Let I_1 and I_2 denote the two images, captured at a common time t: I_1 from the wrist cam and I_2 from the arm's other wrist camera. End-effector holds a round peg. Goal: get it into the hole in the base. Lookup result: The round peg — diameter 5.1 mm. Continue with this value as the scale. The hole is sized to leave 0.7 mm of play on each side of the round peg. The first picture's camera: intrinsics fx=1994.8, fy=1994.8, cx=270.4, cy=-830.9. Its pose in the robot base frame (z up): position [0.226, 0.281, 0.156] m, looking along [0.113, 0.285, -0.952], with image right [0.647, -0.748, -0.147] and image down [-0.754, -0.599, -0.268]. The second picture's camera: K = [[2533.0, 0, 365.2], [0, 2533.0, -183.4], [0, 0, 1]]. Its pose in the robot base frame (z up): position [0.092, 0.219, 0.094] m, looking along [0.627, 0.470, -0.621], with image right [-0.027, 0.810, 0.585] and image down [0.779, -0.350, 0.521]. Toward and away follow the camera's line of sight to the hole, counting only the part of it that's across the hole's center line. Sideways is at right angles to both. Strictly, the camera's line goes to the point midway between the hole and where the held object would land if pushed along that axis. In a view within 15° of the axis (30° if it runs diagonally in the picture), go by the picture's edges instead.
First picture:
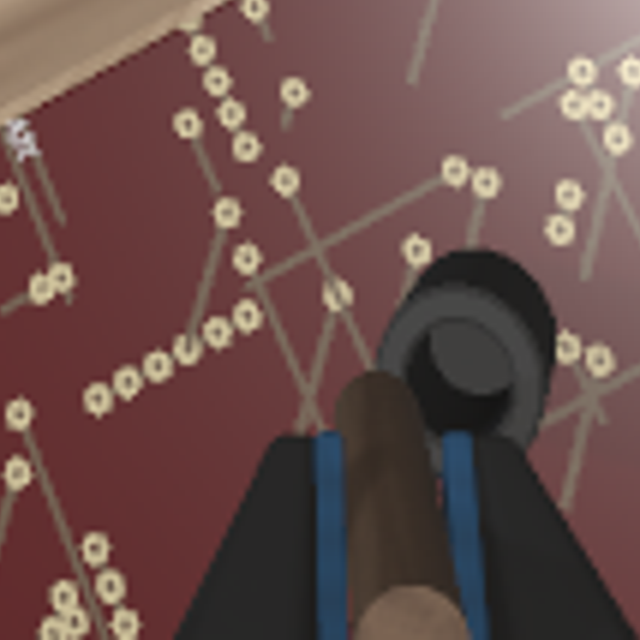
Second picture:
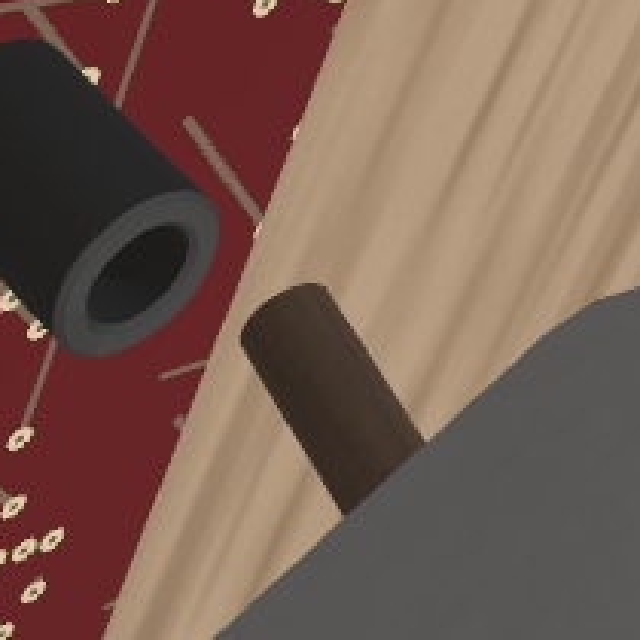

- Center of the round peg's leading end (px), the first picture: (377, 420)
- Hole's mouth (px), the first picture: (458, 383)
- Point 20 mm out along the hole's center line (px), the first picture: (421, 472)
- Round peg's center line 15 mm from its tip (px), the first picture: (392, 520)
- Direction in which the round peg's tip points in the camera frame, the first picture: [0.00, 0.27, 0.96]
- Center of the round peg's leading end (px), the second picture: (285, 319)
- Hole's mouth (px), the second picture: (142, 279)
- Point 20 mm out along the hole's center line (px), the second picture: (396, 544)
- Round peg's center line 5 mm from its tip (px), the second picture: (333, 397)
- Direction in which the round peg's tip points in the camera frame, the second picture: [-0.48, -0.63, 0.61]
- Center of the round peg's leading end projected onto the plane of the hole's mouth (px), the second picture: (184, 217)
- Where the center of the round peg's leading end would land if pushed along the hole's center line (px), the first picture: (395, 387)
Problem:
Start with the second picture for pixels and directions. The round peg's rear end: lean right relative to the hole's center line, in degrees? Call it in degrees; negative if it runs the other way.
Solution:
-11
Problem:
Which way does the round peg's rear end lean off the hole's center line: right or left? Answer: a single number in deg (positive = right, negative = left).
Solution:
-11
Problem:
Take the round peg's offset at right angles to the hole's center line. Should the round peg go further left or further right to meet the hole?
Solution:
left
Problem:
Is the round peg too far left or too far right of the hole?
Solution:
right
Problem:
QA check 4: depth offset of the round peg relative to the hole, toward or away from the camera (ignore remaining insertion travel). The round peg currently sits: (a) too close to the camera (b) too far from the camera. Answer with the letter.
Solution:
a
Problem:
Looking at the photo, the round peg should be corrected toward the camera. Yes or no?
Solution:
No
